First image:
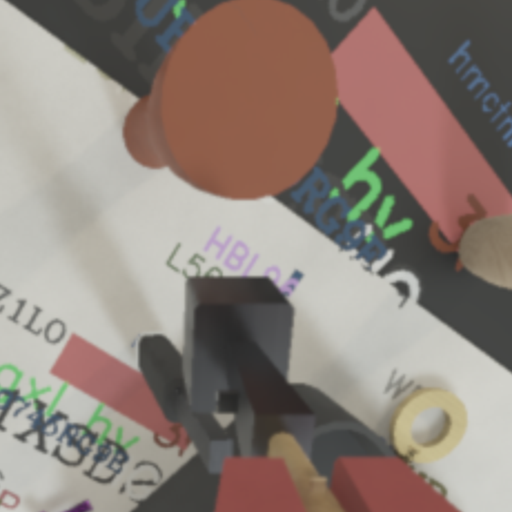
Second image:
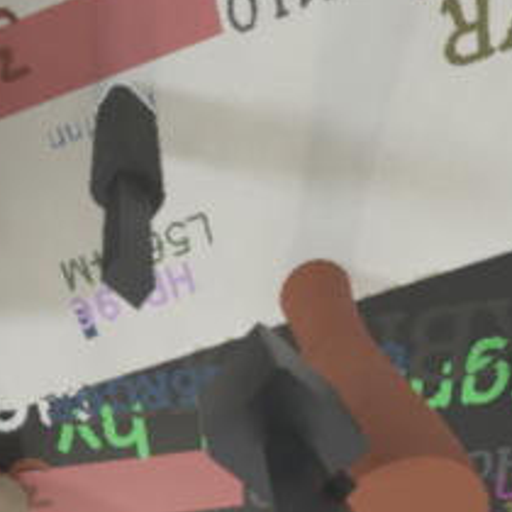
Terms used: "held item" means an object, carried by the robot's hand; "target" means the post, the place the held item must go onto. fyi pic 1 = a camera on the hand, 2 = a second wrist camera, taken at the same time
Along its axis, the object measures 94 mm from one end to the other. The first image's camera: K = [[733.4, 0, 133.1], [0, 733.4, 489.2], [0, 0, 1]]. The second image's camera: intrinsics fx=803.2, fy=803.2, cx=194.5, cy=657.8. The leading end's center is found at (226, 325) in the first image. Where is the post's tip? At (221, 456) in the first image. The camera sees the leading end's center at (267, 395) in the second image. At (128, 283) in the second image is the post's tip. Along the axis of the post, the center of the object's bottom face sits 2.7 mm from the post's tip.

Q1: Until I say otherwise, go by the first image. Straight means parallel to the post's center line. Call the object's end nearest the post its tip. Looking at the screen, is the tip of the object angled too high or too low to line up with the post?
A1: Too high

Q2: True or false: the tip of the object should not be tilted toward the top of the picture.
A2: True

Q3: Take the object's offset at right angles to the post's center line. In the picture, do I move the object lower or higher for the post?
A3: Move it lower in the picture.

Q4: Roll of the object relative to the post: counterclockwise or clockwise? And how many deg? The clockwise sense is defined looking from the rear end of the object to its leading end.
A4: 0 degrees

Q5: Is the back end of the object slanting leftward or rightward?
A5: It slants leftward.
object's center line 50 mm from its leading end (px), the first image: (268, 423)
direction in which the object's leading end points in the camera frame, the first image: [0.00, -0.47, 0.88]
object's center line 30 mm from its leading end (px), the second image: (298, 472)
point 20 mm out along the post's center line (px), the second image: (128, 341)
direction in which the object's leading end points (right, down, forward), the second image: [-0.08, -0.62, 0.78]
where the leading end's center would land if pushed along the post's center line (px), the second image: (265, 387)
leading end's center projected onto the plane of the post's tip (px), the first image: (222, 323)

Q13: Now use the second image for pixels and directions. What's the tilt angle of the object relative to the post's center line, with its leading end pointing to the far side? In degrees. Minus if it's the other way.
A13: +8

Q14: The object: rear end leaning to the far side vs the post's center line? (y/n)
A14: no
